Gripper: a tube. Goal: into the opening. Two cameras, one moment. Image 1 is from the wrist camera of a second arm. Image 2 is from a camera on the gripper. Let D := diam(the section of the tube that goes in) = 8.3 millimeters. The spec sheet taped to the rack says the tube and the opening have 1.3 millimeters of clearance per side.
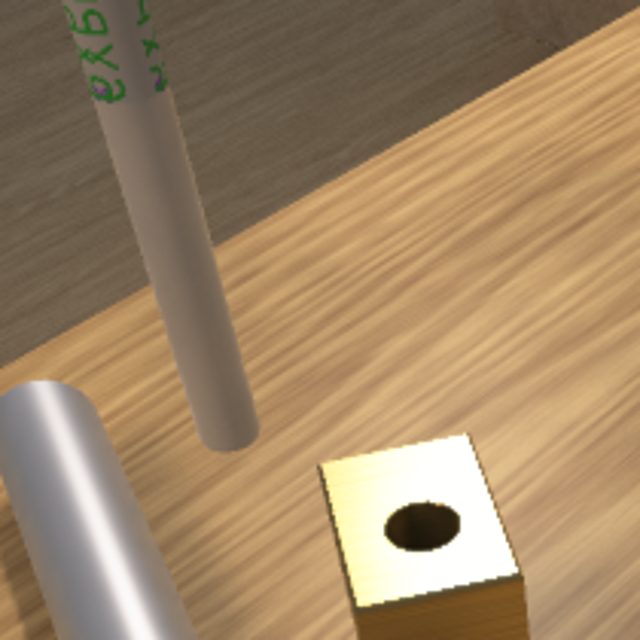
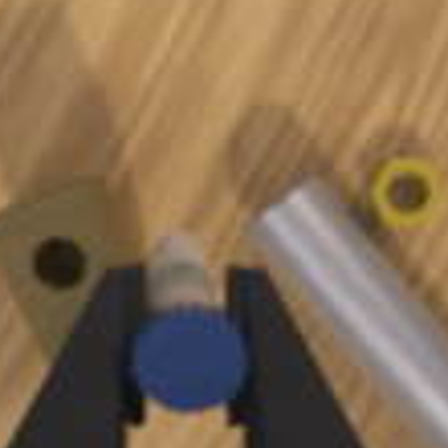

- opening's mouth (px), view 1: (422, 526)
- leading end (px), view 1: (231, 436)
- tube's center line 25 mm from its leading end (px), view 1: (180, 259)
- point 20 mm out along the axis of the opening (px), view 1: (403, 409)
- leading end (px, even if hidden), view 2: (177, 251)
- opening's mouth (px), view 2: (58, 263)
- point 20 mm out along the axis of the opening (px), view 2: (44, 273)
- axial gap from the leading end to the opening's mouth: 17 mm
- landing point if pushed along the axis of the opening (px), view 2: (178, 245)
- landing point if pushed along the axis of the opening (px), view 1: (259, 531)
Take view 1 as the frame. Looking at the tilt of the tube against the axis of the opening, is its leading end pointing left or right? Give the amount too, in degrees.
0.2° right
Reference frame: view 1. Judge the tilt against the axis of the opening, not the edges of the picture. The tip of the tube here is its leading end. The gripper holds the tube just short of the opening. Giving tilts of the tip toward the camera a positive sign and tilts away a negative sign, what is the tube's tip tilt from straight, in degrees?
+2.6°
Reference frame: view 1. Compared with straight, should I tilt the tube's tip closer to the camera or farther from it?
Farther from the camera.
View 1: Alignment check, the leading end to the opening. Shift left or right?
right
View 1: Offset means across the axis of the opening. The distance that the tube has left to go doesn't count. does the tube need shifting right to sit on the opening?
yes
